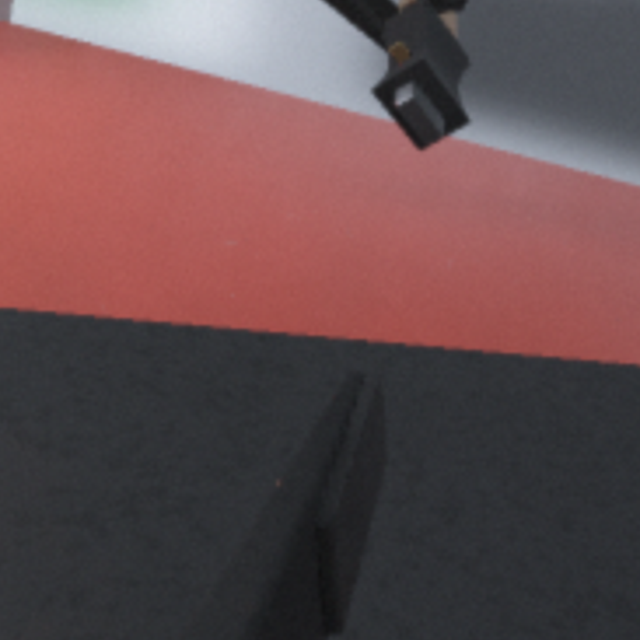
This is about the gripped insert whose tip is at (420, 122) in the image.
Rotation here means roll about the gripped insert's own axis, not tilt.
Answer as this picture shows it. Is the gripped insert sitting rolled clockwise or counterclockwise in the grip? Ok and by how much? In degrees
Clockwise, 19 deg

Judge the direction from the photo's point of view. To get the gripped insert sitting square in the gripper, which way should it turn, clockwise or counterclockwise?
Counterclockwise
